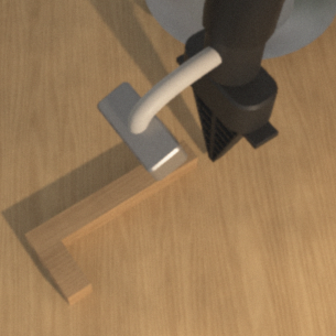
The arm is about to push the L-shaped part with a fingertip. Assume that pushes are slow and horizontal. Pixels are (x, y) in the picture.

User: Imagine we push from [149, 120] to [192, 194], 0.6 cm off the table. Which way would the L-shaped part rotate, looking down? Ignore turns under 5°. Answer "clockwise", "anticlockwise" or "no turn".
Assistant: clockwise
